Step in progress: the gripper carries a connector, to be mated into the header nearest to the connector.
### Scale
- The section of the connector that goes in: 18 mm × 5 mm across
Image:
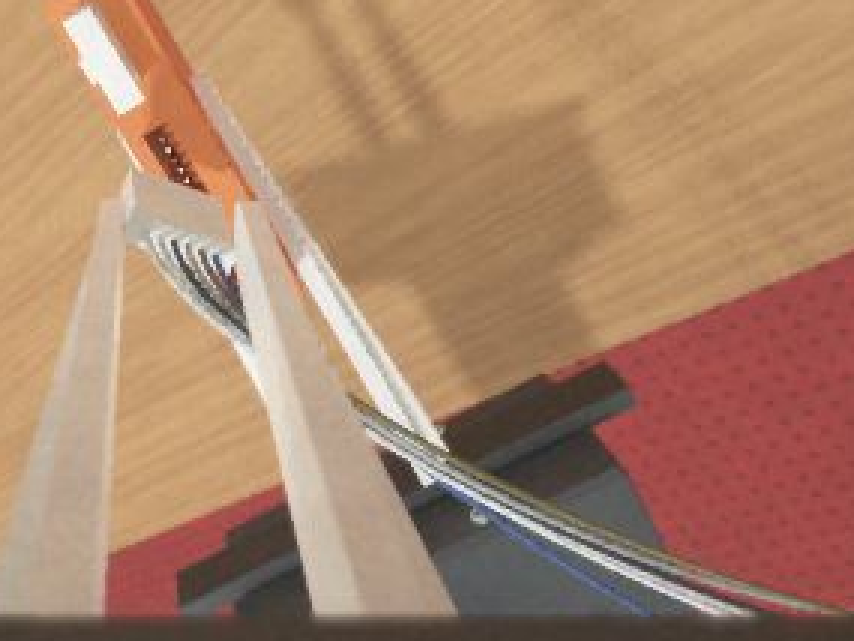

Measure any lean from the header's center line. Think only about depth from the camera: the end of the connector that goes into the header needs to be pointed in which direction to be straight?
Away from the camera

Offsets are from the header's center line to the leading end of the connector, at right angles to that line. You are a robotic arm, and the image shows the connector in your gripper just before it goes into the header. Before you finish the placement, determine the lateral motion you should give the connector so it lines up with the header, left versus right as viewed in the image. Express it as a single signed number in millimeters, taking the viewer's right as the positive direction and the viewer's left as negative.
+2.1 mm

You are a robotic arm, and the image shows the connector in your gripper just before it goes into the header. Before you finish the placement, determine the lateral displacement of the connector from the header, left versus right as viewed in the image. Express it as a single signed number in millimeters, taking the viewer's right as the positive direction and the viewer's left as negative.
-2.1 mm

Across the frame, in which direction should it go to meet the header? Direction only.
right

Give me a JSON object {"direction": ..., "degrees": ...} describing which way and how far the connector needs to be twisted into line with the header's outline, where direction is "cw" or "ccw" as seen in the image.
{"direction": "cw", "degrees": 38}

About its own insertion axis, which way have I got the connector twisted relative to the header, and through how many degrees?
Counterclockwise, through 38 degrees.

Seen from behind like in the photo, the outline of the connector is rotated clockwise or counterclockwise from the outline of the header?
counterclockwise

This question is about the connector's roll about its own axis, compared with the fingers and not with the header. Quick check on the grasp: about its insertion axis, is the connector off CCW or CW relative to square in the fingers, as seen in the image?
CW
